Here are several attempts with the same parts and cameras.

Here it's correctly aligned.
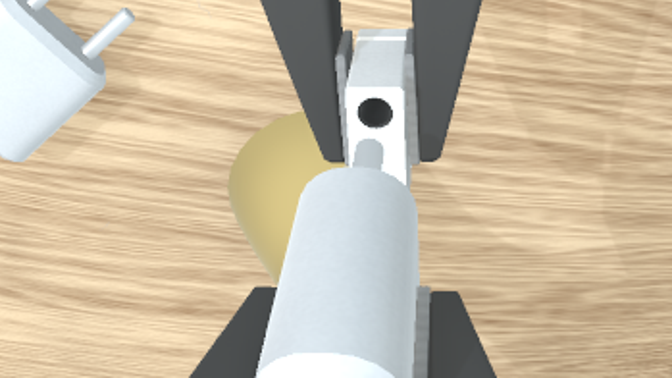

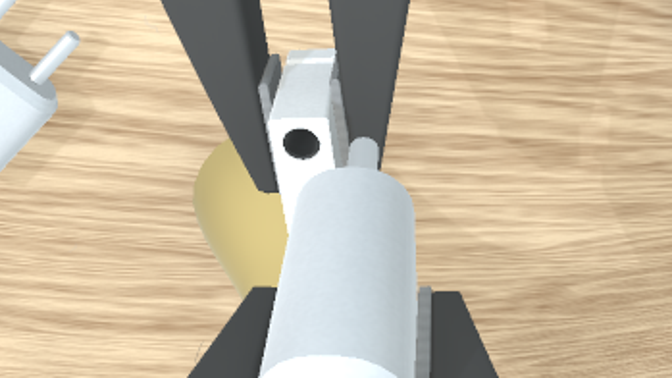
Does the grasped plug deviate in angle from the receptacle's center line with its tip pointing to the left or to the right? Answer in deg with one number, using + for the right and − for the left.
0

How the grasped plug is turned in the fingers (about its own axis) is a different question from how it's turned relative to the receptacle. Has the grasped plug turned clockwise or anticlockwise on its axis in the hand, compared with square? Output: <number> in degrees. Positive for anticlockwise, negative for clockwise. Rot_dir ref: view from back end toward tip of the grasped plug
0

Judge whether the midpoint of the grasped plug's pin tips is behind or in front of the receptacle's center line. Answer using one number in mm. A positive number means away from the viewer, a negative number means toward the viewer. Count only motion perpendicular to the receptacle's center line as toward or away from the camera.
-2.2

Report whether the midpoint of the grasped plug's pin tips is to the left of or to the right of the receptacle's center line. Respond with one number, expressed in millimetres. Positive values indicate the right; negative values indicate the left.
9.0
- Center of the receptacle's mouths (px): (309, 193)
